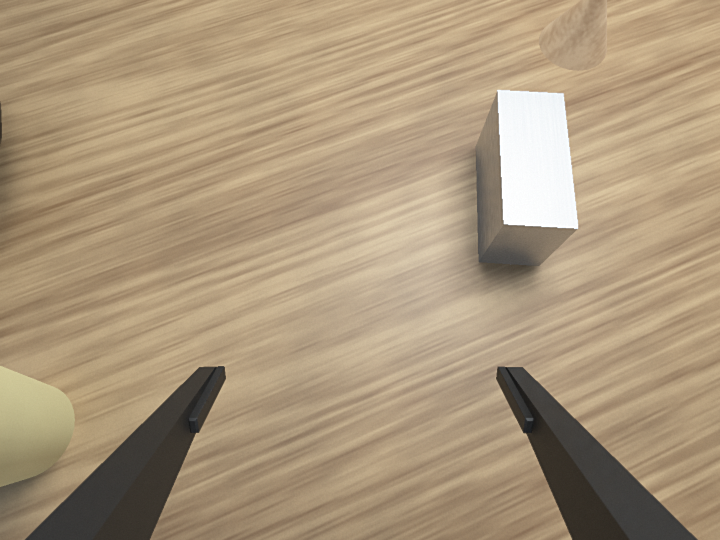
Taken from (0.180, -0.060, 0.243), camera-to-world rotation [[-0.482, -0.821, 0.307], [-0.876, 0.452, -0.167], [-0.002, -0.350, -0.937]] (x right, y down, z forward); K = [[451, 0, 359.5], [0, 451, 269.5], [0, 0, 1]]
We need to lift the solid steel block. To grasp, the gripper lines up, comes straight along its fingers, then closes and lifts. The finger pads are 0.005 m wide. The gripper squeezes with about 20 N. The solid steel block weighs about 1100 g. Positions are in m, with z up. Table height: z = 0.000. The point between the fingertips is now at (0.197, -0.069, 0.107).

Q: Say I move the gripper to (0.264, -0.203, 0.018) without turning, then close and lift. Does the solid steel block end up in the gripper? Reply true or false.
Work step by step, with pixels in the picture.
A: Open fingertips: (438, 175) and (577, 175)
Their height above the table: 0.018 m
Way in: clear.
The fingers overlap it by 0.043 m from their tips.
Width at the pads: 0.035 m
Once gripped, the pads press on it head-on.
Weight: about 1100 g
Center of mass: (519, 181)
The pads can hold that.
Answer: true

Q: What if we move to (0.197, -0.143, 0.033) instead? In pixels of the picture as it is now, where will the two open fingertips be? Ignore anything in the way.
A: (411, 318) and (579, 318)

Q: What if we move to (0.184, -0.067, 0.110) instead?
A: (234, 414) and (520, 415)

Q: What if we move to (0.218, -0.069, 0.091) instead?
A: (213, 321) and (446, 321)

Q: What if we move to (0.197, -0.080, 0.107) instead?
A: (258, 354) and (525, 354)

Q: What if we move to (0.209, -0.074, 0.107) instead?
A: (224, 328) and (485, 328)

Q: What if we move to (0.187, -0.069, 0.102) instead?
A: (243, 404) and (510, 404)
